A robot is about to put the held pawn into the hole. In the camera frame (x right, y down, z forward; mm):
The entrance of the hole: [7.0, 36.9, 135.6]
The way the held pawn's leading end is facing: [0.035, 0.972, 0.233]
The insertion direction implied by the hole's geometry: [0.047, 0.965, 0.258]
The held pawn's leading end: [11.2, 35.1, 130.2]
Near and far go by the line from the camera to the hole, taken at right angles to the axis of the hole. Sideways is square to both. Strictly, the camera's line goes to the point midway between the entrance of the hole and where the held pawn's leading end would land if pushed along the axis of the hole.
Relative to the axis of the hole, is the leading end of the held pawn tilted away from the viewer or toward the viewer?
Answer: toward

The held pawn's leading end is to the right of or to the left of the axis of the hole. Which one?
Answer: right

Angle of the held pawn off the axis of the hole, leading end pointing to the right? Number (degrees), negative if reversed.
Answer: -1

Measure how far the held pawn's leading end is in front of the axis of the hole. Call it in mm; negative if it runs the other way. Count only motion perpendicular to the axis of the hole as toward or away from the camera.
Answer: 4
